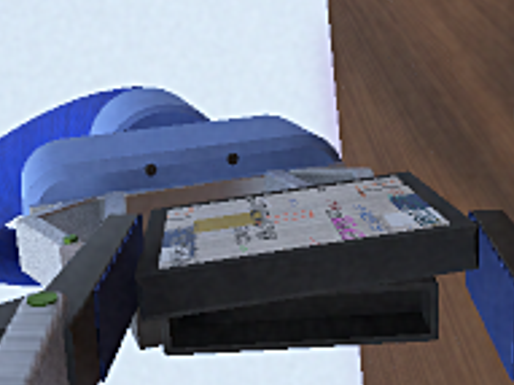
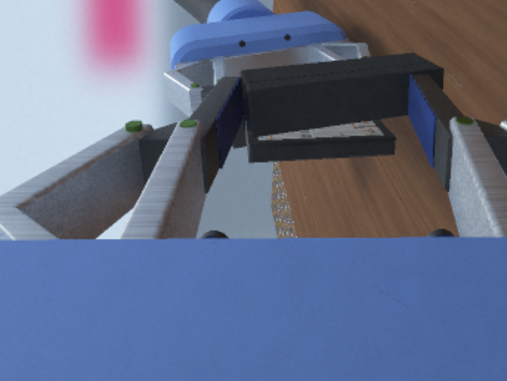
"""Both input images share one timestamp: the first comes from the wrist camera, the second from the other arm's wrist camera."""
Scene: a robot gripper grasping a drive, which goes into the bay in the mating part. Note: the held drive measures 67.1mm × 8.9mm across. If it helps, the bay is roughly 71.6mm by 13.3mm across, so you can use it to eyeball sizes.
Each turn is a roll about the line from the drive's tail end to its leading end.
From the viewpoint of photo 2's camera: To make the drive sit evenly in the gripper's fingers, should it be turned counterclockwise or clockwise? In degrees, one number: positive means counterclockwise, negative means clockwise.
7
